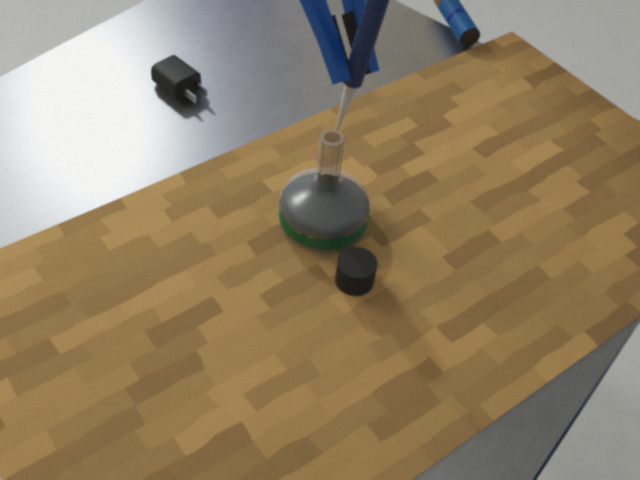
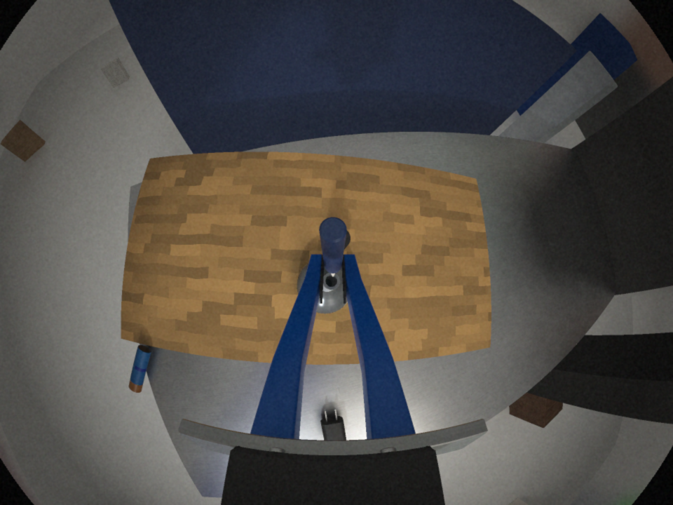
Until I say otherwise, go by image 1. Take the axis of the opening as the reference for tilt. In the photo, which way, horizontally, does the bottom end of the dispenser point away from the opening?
Left
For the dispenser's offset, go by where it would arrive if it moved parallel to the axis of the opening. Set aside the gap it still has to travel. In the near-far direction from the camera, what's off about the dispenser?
It's too near the camera.
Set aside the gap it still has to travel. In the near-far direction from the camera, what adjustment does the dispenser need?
Move it farther from the camera.
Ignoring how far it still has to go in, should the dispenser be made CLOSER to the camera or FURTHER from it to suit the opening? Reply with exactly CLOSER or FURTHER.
FURTHER
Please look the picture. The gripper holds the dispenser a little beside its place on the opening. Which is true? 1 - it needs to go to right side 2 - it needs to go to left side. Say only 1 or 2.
2
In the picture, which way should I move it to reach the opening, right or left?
left
